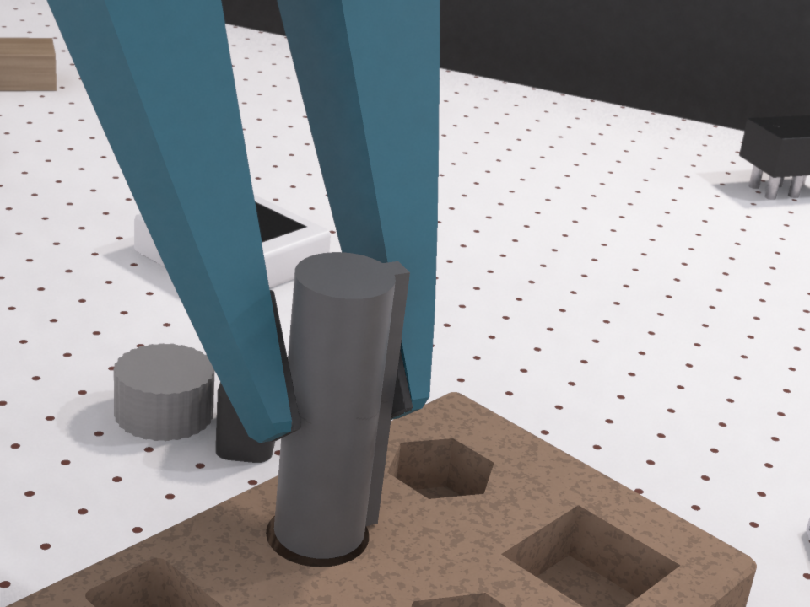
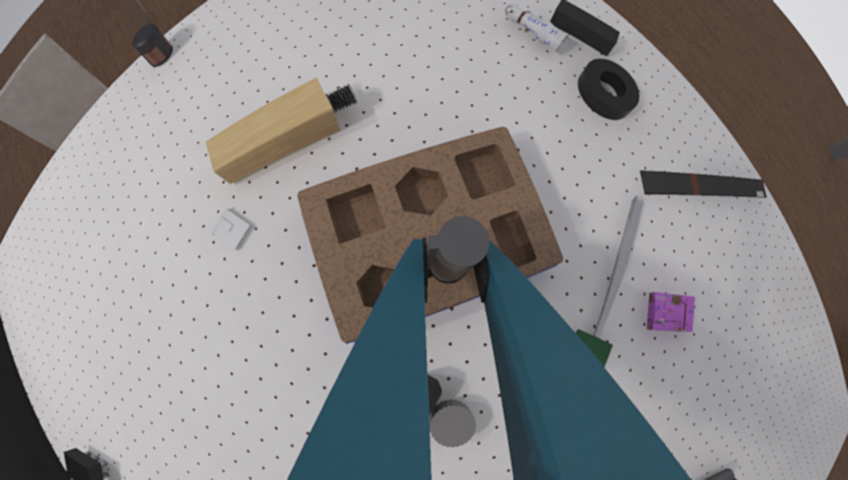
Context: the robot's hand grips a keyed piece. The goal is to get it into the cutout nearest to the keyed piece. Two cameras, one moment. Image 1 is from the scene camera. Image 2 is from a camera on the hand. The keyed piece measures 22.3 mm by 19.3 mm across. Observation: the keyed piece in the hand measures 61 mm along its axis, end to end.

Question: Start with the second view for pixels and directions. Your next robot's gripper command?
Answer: Turn the keyed piece 18° anticlockwise, as seen from its top. Then slide it straight in.
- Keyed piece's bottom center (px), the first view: [319, 529]
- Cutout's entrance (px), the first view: [317, 533]
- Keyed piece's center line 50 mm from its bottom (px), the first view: [340, 324]
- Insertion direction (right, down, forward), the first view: [-0.09, 0.88, 0.46]
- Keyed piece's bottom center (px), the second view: [447, 263]
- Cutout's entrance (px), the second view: [448, 263]
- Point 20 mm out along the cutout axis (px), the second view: [453, 258]
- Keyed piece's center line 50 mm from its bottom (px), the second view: [459, 246]
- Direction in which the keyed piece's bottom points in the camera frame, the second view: [-0.03, 0.20, 0.98]
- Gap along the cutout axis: 0.8 mm
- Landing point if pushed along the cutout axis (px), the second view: [447, 264]
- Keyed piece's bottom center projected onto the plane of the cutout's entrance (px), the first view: [319, 532]

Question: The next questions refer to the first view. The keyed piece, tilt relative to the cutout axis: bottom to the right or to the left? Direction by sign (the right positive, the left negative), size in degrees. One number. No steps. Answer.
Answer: -1

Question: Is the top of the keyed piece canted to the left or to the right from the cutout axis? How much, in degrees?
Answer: Right, 1°
